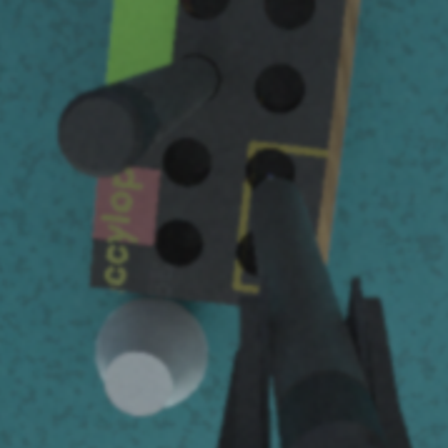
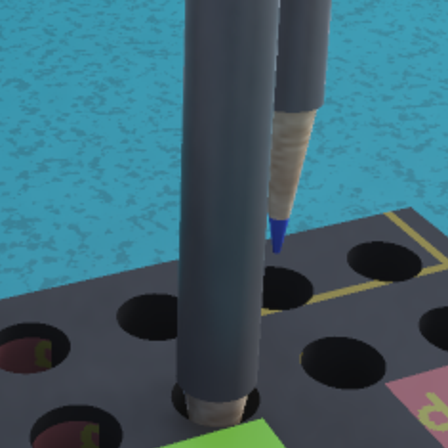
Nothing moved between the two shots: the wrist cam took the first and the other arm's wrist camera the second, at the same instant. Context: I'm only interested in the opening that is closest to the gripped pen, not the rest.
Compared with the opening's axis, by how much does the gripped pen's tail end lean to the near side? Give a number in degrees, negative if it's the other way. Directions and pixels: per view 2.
-6

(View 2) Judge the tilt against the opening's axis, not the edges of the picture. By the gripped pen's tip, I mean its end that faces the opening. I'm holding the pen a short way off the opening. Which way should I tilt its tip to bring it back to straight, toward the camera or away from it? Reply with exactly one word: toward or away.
away
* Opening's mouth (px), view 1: (270, 172)
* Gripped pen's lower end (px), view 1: (270, 176)
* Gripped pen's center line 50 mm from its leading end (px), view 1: (284, 240)
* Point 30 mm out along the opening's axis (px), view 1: (266, 195)
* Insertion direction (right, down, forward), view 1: [0.05, -0.17, 0.98]
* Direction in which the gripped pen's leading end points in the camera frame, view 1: [-0.03, -0.23, 0.97]
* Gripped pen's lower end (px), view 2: (276, 252)
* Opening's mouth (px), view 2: (274, 287)
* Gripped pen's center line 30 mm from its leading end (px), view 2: (288, 64)
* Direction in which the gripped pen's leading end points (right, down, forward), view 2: [-0.02, 0.94, 0.33]
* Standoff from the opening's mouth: 6 mm
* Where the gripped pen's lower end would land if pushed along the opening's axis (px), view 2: (274, 287)
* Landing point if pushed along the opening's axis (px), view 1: (270, 172)

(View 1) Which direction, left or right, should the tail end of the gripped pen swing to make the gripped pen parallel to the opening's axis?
Left

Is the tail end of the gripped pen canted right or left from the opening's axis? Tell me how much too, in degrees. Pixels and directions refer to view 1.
Right, 5°
